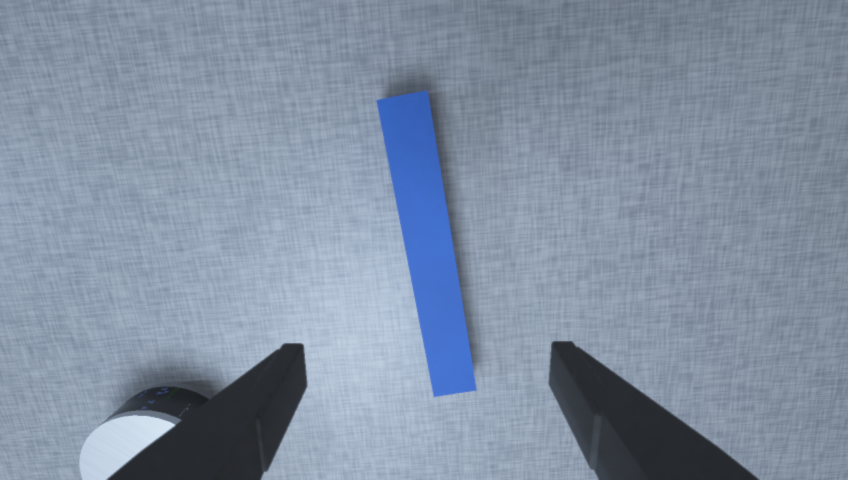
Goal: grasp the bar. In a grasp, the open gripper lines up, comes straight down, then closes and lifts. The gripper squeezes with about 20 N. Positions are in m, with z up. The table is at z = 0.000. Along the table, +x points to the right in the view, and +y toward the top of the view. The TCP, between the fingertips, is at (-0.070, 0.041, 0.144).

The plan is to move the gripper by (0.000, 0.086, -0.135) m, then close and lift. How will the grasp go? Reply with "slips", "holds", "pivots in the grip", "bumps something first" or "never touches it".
holds

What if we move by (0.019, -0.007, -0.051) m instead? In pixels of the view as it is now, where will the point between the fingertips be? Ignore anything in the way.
(474, 312)

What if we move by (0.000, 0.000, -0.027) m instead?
(427, 323)
